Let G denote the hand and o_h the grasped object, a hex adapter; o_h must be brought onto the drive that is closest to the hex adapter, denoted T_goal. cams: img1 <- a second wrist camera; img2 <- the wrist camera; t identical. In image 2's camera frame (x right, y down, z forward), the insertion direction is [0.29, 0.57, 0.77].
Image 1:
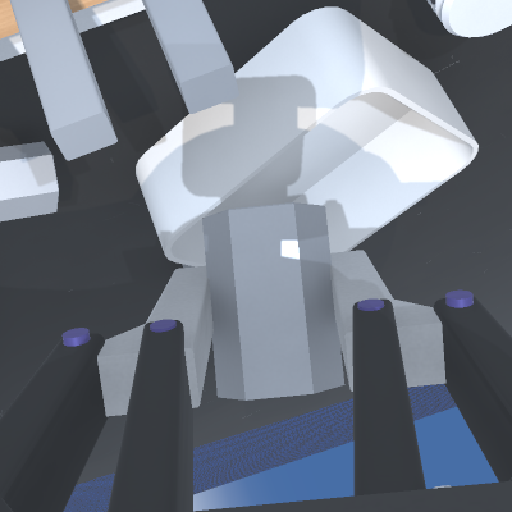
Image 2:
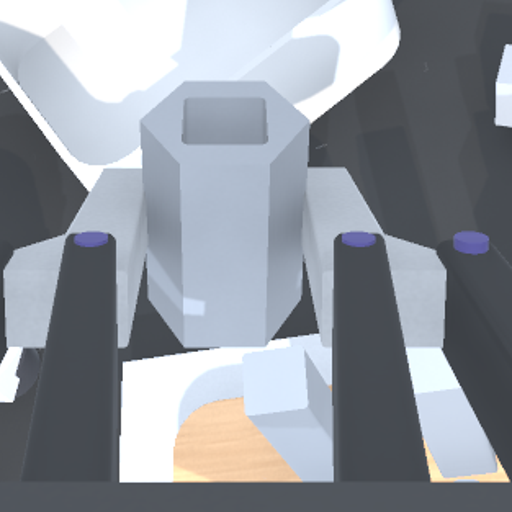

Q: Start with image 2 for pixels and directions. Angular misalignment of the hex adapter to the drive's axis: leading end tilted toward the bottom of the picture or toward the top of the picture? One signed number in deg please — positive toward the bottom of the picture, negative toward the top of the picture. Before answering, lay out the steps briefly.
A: Leading end at x=224, y=299
30 mm back along its center line: x=224, y=159
If it were straight, that would be at x=167, y=220
The difference has a component of 63.4 px toward the top of the picture
At about 5.59 px/mm, that's 63.4 / 5.59 = 11.3 mm
Its rear end leans asin(11.3 / 30) = 22° that way, so its leading end points toward the bottom of the picture
=> 22
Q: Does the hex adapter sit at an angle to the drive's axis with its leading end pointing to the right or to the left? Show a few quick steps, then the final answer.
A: Leading end at x=224, y=299
30 mm back along its center line: x=224, y=159
If it were straight, that would be at x=167, y=220
The difference has a component of 49.9 px to the right
At about 6.17 px/mm, that's 49.9 / 6.17 = 8.1 mm
Its rear end leans asin(8.1 / 30) = 16° that way, so its leading end points to the left
=> left
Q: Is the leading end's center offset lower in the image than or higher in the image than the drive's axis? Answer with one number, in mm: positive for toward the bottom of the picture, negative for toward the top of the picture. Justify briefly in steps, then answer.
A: Leading end at x=224, y=299, drive at x=274, y=380
Gap along the axis ≈ 33.5 mm
Pushed straight on, it lands at x=274, y=368
Its miss has a component of 11.4 px toward the top of the picture
Scale that way ≈ 4.95 px/mm
Offset = 11.4 / 4.95 = 2.3 mm
=> -2.3
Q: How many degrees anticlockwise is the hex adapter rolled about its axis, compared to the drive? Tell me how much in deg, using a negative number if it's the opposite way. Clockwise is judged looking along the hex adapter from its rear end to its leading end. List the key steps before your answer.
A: Across its leading end, its midline runs from x=153, y=299 to x=296, y=299
Matched to the drive, that would run from x=153, y=298 to x=296, y=301
So it's rolled about 2° anticlockwise
=> 2
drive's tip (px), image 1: x=210, y=90
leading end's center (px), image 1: x=263, y=211
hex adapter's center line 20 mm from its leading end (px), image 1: x=272, y=305
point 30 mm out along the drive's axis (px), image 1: x=256, y=193
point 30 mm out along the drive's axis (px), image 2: x=230, y=320
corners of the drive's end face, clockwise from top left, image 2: x=242, y=353, x=303, y=344, x=308, y=407, x=244, y=416
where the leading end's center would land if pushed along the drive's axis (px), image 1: x=212, y=95
